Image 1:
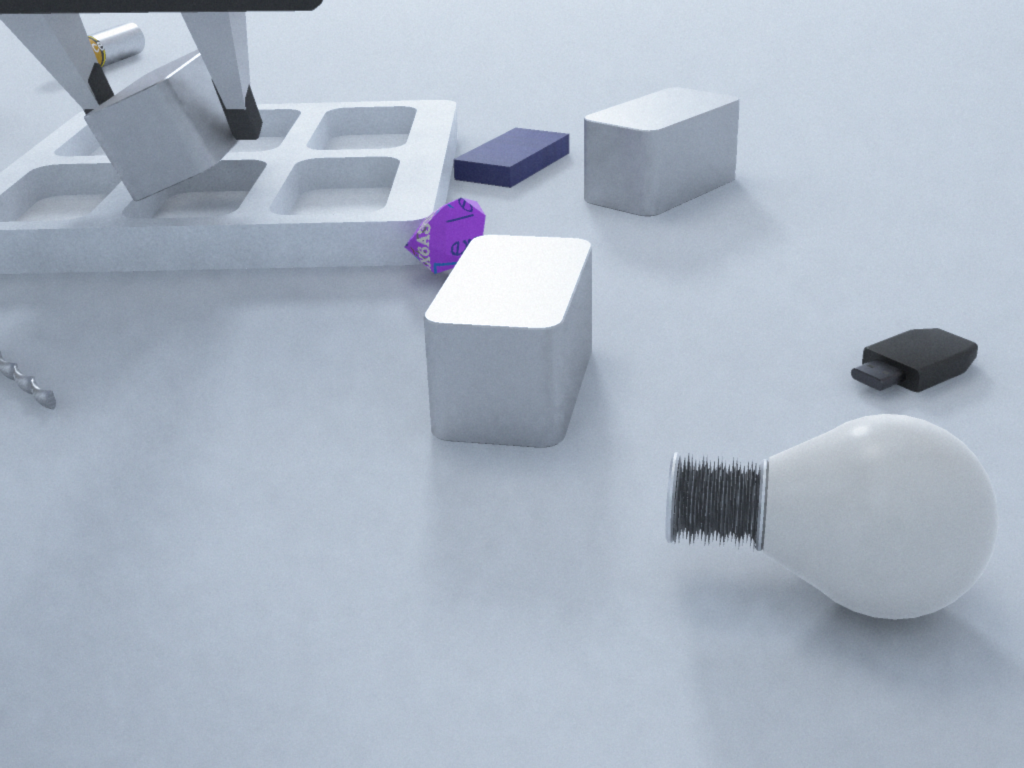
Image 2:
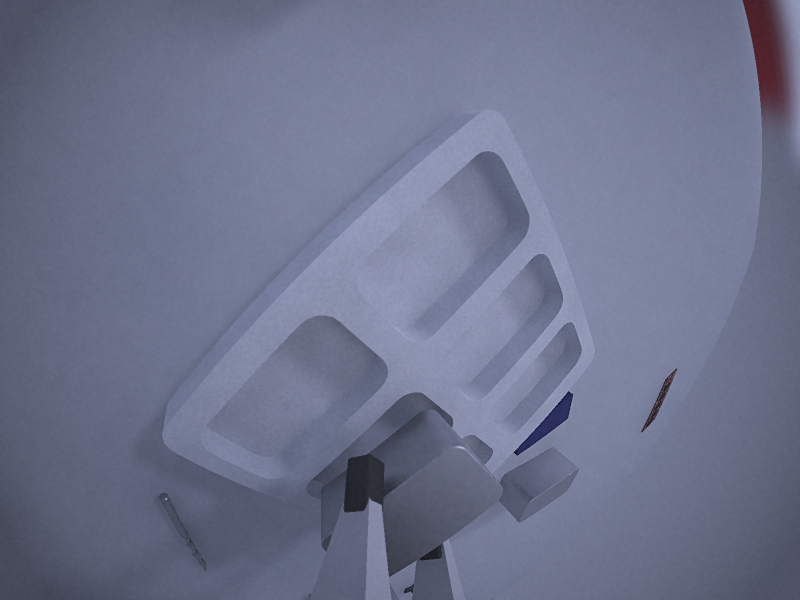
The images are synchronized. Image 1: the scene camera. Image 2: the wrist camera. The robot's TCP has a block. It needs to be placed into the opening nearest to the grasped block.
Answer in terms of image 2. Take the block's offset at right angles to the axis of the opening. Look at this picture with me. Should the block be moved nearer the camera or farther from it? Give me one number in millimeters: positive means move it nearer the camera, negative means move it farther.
+1.2 mm

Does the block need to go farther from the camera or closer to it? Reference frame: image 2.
Closer to the camera, by 1.2 mm.

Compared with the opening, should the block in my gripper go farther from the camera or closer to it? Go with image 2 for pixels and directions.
It should go closer to the camera.

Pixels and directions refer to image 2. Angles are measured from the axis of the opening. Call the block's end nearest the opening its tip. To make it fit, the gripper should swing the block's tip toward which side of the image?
Left

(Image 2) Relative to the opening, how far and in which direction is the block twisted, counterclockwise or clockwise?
It's twisted 5° clockwise.

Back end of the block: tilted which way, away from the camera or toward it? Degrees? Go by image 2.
Toward the camera, 22°

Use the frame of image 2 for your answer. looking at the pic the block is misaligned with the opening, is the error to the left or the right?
to the right

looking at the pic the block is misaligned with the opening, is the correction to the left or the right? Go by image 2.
to the left
